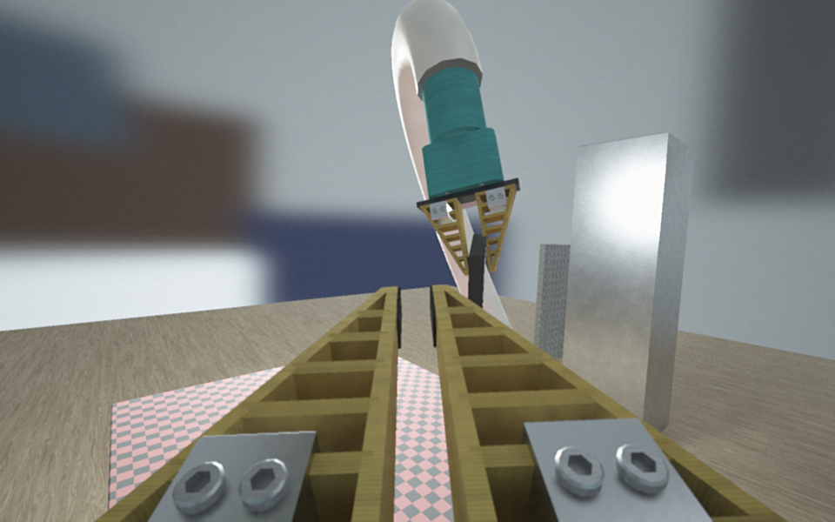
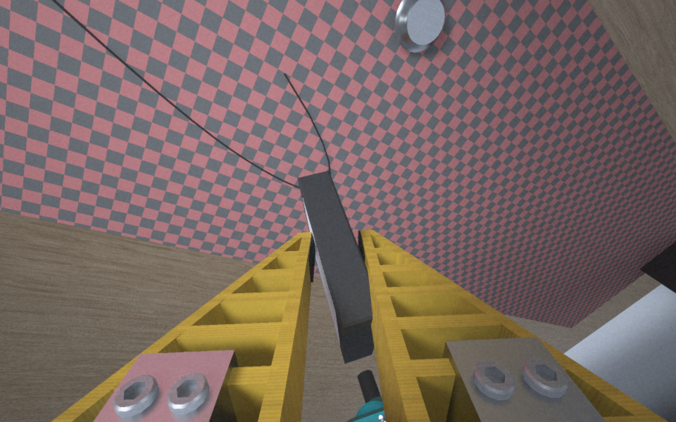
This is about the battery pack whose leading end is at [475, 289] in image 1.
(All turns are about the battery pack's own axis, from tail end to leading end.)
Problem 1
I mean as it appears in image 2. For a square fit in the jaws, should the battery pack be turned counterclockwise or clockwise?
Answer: clockwise
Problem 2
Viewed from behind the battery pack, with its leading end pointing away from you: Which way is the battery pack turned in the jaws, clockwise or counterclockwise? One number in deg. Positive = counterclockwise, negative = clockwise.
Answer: 14
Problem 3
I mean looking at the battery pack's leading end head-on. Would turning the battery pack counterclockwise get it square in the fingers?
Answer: yes
